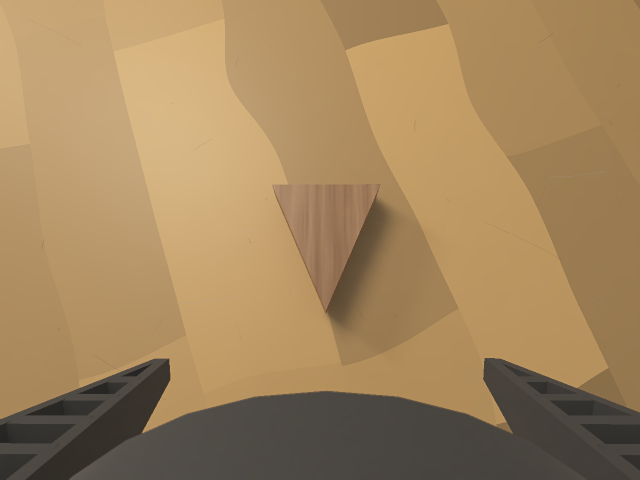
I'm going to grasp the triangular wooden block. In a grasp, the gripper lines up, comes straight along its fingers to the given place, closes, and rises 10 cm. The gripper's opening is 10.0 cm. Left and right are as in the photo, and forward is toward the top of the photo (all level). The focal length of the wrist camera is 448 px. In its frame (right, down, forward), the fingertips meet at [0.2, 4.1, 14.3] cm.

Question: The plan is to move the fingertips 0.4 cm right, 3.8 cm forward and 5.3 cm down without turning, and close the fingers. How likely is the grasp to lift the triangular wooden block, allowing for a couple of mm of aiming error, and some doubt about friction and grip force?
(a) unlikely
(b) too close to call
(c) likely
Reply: c

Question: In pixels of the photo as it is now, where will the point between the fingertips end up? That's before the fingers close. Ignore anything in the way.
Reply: [335, 278]
